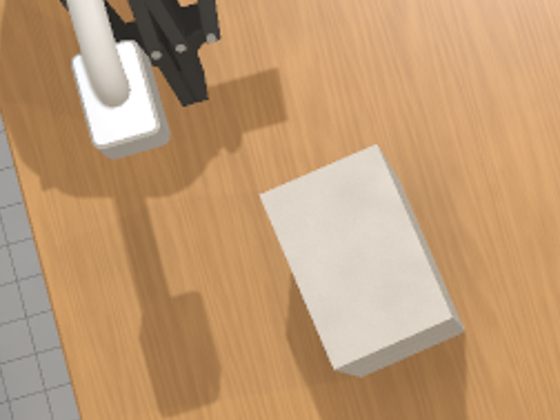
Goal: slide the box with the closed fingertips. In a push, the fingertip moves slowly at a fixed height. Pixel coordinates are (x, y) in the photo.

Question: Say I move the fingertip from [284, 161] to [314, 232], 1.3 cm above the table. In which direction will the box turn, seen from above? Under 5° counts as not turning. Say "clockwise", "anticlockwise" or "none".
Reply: anticlockwise

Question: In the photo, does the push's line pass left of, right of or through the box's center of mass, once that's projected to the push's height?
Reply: Left of it

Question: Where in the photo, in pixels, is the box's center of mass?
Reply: [368, 267]

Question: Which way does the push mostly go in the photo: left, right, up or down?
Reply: down
